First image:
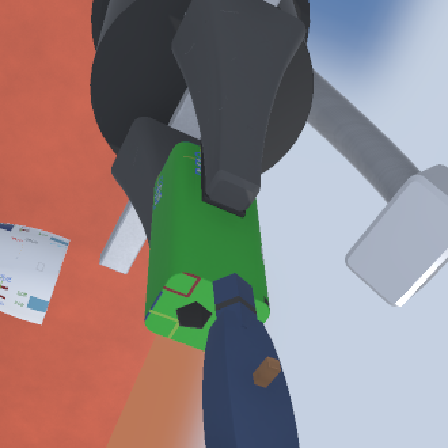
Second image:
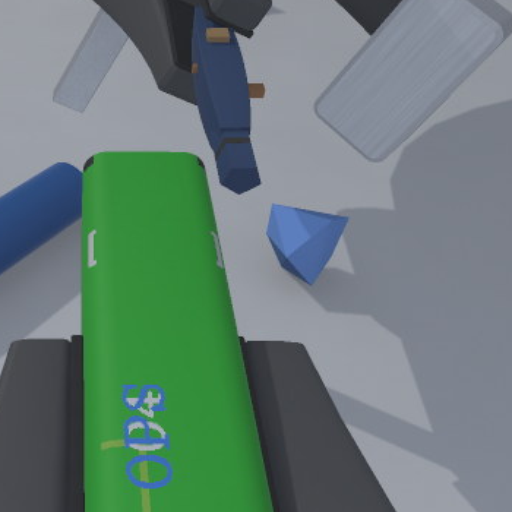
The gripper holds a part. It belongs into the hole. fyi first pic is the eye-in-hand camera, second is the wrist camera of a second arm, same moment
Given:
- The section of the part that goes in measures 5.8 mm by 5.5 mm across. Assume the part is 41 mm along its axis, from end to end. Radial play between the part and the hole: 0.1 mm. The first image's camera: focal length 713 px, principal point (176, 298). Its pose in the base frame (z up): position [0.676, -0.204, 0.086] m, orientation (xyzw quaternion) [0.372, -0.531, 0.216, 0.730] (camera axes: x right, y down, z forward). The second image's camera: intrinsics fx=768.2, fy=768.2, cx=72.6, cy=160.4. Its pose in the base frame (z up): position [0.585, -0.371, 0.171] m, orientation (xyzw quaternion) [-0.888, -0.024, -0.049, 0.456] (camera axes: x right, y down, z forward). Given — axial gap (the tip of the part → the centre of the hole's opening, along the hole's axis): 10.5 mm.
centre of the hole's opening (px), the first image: (193, 316)
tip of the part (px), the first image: (230, 287)
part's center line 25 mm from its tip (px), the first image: (249, 426)
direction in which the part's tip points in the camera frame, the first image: [-0.03, -0.67, 0.74]
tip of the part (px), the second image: (241, 180)
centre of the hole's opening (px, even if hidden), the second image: (134, 222)
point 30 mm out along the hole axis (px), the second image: (123, 89)
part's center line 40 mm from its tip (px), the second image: (206, 24)
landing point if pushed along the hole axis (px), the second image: (255, 233)
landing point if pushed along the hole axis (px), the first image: (228, 244)
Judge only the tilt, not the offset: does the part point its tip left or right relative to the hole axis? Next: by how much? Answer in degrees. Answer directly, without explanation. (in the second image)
left, 1°
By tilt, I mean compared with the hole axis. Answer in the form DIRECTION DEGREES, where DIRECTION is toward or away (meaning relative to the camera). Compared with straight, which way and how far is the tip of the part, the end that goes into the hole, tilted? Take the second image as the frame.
away 3
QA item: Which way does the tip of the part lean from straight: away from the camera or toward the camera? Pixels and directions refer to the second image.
The tip leans 3° away from the camera.
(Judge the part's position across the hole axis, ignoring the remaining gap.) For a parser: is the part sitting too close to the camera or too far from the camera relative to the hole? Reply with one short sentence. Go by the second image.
It is too far from the camera.
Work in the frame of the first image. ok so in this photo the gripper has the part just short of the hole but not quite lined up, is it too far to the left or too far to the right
too far to the right
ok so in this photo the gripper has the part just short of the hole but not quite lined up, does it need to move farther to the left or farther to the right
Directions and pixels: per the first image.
farther to the left
